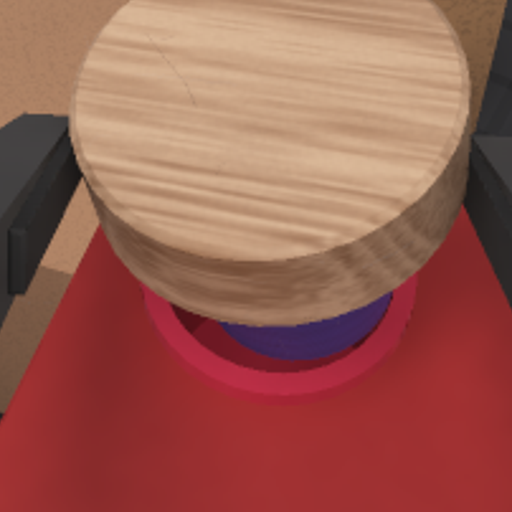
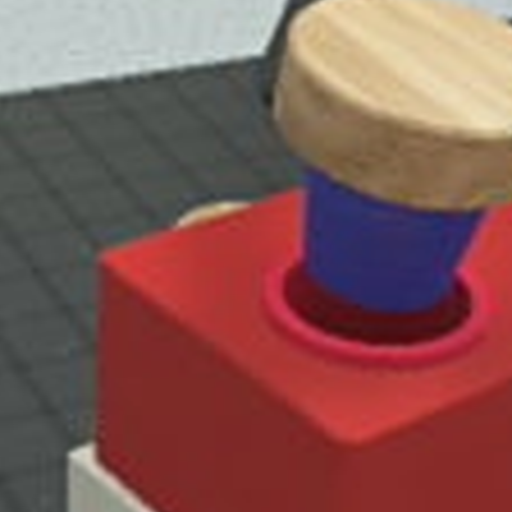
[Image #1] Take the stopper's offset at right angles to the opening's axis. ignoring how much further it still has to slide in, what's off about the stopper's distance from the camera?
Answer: it's too close

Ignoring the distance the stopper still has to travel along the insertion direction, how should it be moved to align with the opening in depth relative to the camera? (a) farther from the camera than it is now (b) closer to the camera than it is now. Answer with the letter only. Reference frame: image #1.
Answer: a

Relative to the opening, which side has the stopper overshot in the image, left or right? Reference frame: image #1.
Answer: Right

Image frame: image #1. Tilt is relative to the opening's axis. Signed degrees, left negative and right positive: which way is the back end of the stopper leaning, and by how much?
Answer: -8°

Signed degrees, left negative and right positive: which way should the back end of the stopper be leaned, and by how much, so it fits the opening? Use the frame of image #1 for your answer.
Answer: +8°

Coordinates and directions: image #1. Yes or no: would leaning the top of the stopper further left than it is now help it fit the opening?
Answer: no
